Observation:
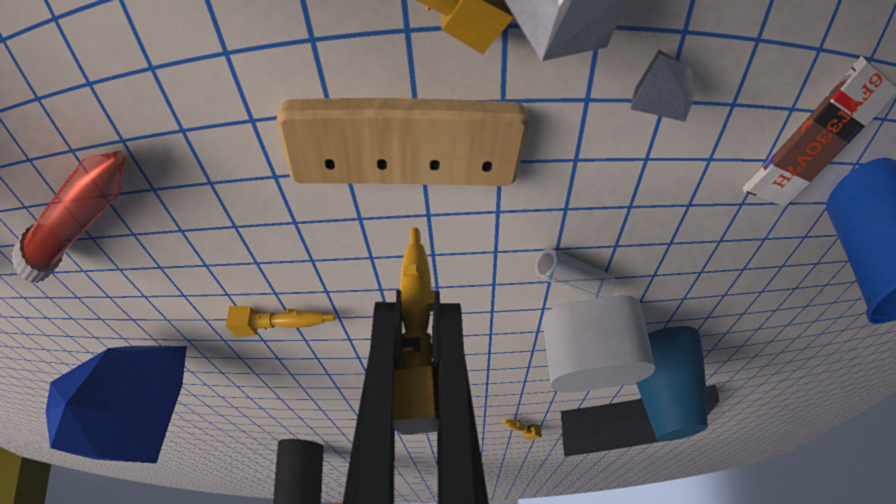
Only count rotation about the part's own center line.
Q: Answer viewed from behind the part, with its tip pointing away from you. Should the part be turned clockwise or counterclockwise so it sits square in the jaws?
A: Clockwise

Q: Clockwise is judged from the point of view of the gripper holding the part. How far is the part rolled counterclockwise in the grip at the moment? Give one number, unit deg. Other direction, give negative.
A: 17

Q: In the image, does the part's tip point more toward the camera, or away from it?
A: Away
